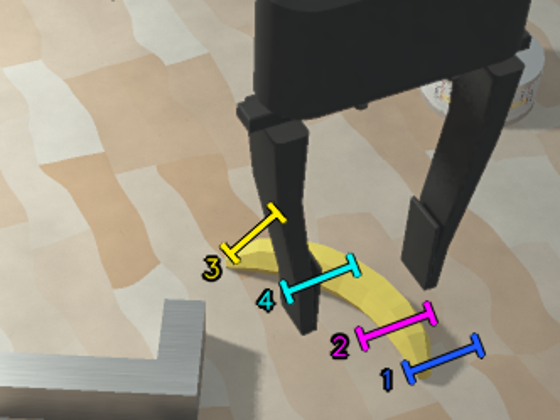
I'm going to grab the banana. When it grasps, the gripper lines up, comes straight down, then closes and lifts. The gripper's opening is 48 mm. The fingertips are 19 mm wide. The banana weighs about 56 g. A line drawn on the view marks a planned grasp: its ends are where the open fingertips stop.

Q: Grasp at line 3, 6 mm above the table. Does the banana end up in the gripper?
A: No
